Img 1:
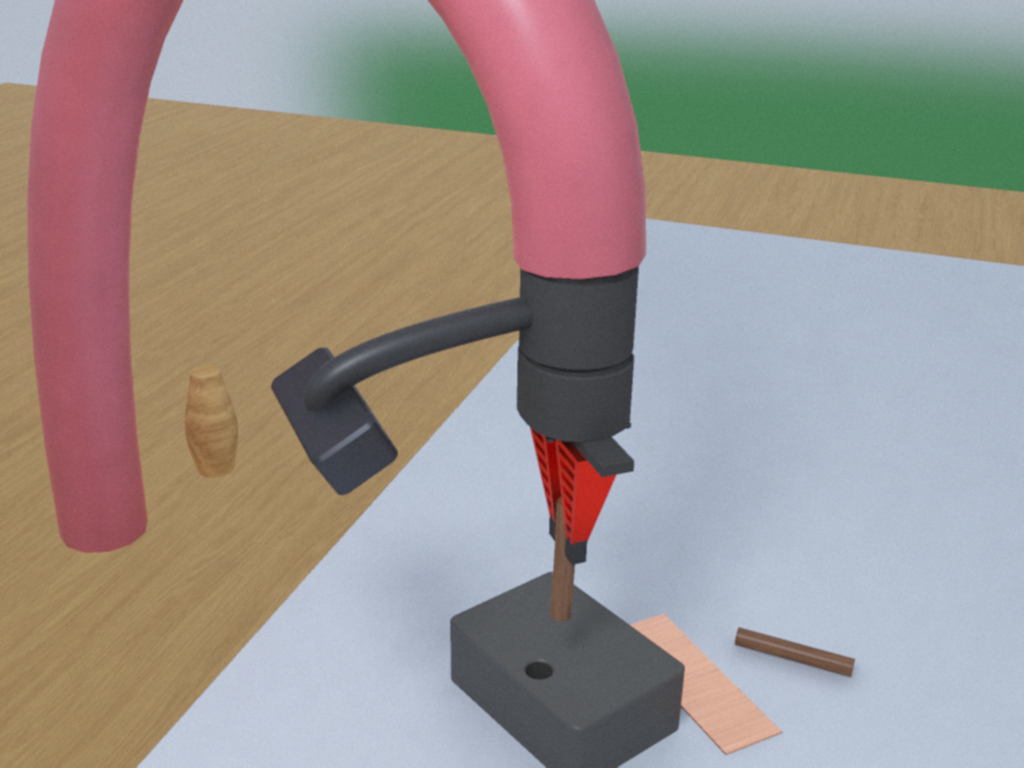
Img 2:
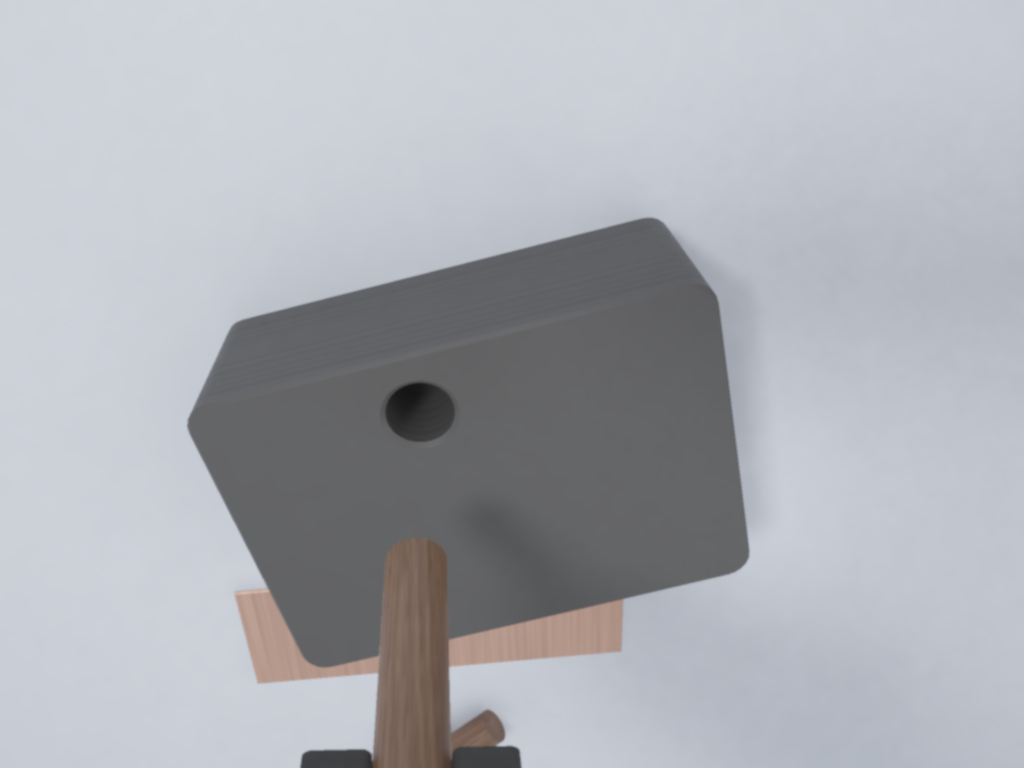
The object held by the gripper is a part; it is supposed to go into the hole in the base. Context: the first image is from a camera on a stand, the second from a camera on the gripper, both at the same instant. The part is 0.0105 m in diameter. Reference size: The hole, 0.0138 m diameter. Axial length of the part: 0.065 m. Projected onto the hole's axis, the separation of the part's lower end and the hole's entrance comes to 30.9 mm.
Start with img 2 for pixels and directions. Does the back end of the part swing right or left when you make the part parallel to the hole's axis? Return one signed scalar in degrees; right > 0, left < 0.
0
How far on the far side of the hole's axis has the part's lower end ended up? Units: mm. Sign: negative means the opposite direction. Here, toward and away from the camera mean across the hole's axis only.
+10.5
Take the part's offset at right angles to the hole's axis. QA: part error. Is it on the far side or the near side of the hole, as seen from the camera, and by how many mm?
Far side, 10.5 mm
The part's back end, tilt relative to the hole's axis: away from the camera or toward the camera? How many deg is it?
1° away
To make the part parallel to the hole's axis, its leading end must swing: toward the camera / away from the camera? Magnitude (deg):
1° away
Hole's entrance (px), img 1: (539, 669)
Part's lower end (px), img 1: (560, 614)
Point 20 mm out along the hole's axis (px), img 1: (540, 637)
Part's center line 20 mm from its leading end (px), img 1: (563, 580)
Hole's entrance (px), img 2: (420, 415)
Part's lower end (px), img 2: (416, 561)
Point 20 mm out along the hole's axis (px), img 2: (419, 474)
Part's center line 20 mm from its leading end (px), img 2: (414, 651)
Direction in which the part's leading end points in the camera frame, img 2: [-0.08, -0.51, 0.86]
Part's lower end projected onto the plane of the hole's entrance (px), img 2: (418, 459)
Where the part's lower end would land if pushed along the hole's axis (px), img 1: (558, 664)
